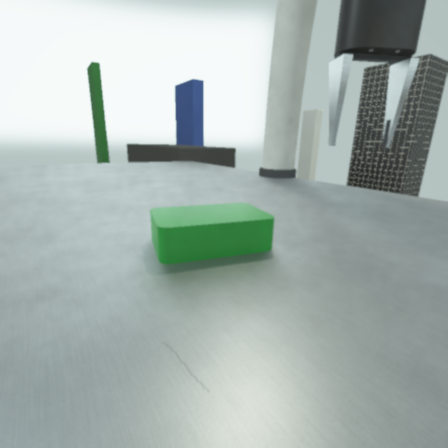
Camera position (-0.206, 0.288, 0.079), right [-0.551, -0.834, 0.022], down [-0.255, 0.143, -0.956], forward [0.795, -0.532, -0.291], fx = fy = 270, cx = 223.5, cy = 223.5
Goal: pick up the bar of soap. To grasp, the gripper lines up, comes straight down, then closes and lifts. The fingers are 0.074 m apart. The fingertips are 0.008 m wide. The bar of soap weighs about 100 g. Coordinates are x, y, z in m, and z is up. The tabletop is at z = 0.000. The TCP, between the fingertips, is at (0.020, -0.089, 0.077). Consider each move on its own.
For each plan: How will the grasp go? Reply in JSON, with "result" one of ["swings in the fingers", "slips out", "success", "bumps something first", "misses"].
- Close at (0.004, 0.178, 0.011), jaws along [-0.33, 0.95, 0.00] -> {"result": "bumps something first"}
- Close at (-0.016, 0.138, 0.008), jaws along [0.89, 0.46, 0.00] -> {"result": "slips out"}
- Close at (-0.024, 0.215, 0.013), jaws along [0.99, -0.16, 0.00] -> {"result": "success"}
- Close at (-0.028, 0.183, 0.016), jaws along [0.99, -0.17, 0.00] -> {"result": "success"}
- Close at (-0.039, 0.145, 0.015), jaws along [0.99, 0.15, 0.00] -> {"result": "slips out"}
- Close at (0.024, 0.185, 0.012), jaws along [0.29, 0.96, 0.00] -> {"result": "misses"}
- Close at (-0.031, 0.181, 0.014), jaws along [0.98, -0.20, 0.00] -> {"result": "success"}
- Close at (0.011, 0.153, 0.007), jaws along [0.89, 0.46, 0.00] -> {"result": "bumps something first"}
